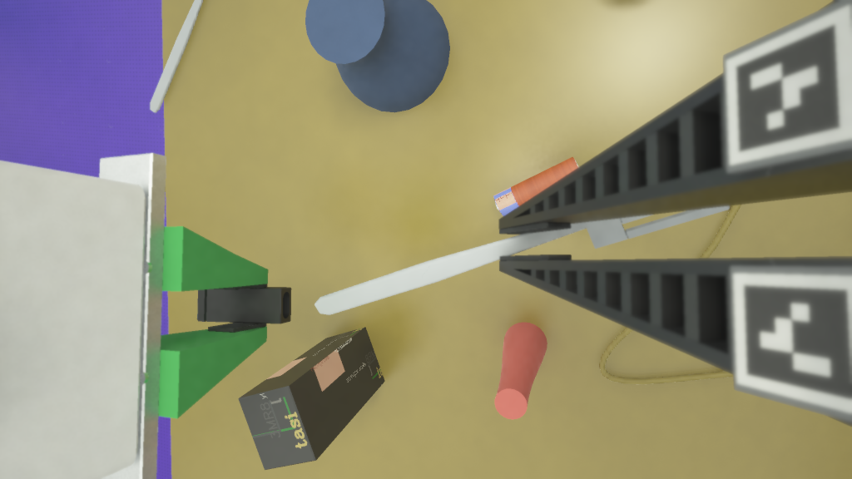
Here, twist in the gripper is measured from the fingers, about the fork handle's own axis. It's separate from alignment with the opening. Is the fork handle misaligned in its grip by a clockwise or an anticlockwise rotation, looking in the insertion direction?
Anticlockwise
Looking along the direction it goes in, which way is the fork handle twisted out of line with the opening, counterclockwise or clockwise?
It's twisted 27° counterclockwise out of line.
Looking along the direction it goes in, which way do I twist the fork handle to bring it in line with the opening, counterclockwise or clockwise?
Twist it 27° clockwise.
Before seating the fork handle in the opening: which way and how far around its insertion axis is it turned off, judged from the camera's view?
counterclockwise 27°
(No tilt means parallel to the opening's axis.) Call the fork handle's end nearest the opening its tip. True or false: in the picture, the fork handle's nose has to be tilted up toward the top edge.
True
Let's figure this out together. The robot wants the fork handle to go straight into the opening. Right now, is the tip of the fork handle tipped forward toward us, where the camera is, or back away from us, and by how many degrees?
Back away from us, 18 degrees.
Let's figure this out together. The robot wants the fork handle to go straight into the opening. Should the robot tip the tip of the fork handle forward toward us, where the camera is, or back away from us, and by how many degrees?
Forward toward us, 18 degrees.
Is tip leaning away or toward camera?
away
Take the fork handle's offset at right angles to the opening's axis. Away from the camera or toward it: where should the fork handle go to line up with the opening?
Away from it
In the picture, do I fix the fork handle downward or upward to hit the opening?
Fix it upward in the picture.
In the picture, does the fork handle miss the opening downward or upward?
It misses downward in the picture.
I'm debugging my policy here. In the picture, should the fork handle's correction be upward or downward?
Upward
